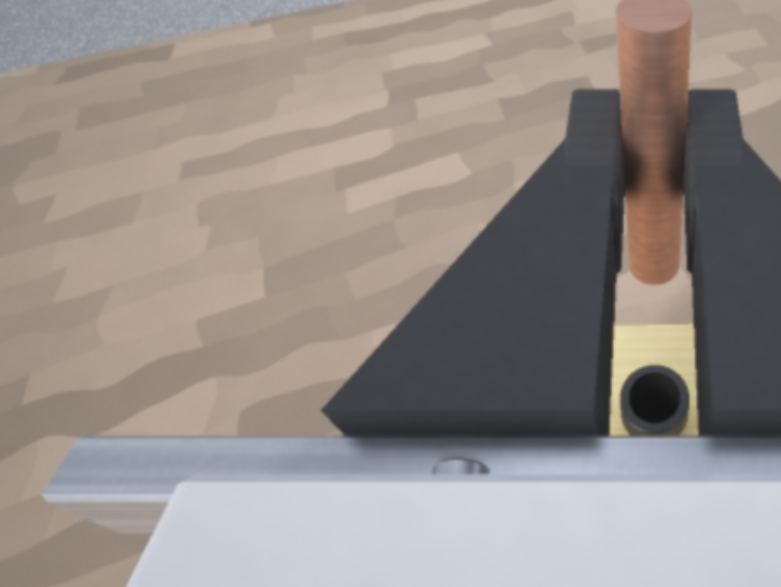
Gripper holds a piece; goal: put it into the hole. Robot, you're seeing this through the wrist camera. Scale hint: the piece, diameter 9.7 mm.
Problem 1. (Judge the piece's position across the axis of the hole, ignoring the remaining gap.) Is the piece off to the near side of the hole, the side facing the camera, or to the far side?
far
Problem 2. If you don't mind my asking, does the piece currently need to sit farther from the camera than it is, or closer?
closer
